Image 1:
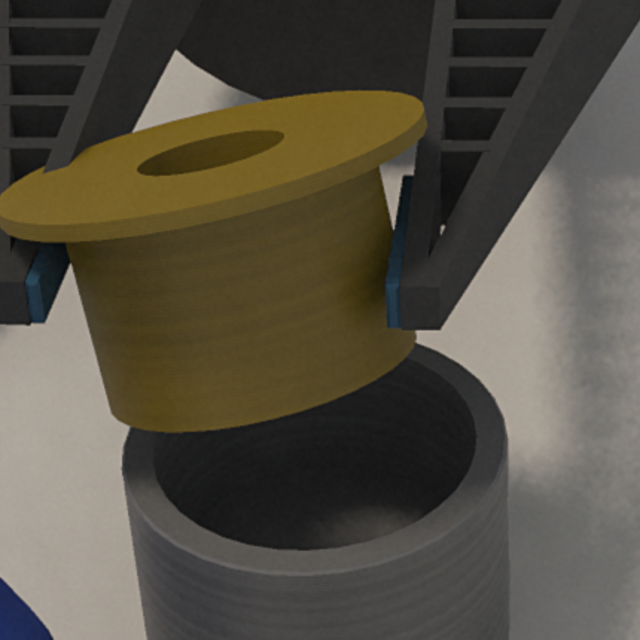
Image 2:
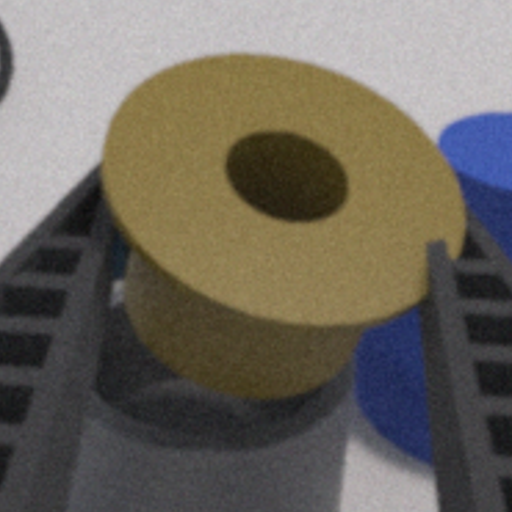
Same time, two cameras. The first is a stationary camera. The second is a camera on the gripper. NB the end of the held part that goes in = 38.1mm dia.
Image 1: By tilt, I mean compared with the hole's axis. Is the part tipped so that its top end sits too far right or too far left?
left
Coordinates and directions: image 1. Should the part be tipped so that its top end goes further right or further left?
right
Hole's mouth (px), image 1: (314, 440)
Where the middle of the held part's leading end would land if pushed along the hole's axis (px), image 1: (270, 440)
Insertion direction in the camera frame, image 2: [-0.03, 0.86, 0.51]
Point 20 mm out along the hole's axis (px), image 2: (209, 246)
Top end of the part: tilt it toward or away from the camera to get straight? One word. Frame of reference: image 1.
toward
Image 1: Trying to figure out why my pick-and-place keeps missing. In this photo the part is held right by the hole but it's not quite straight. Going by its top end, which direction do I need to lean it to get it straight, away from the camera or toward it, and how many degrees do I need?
Toward the camera, 18°
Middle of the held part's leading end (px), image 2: (244, 295)
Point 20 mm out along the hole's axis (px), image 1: (304, 308)
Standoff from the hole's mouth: 11.3 mm
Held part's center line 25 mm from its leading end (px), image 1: (215, 171)
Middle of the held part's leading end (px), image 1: (263, 367)
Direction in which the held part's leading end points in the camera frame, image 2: [-0.21, 0.65, 0.73]
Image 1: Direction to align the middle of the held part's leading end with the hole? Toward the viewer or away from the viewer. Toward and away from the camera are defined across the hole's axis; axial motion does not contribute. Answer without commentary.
Toward
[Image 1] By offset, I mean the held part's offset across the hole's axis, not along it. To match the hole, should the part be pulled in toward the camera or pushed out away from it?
Pulled in
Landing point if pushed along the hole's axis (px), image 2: (241, 353)
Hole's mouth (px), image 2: (206, 351)
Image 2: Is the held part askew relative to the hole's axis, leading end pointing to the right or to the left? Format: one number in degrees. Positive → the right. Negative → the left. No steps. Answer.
-11
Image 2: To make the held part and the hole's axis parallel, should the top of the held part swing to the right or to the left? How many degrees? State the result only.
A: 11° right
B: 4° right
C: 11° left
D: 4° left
C
